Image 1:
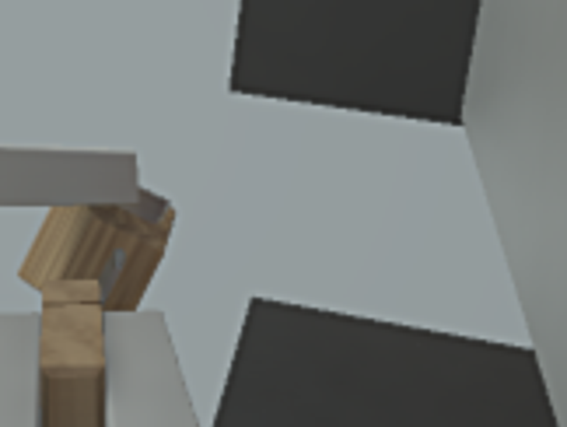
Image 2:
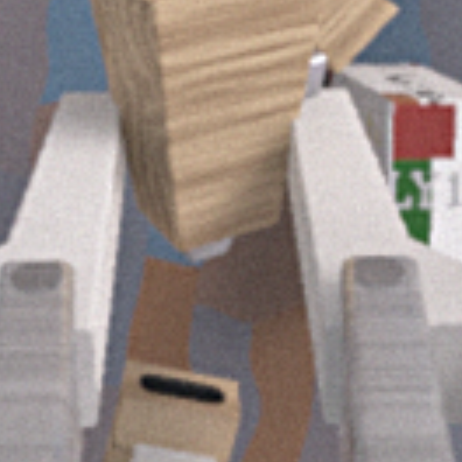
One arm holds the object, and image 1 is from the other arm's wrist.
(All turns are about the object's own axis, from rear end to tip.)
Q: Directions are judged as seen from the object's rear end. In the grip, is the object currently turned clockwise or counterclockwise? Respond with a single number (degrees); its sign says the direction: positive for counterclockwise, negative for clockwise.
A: 28

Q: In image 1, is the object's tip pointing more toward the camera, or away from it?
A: Toward

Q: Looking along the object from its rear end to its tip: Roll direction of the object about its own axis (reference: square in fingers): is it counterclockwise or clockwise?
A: Counterclockwise
